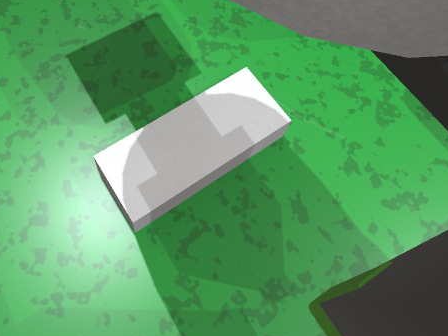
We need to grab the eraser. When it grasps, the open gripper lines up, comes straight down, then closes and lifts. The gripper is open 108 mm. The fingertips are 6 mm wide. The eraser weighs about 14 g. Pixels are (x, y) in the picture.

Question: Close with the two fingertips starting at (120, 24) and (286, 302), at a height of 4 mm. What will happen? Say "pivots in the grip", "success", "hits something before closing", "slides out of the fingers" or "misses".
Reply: success
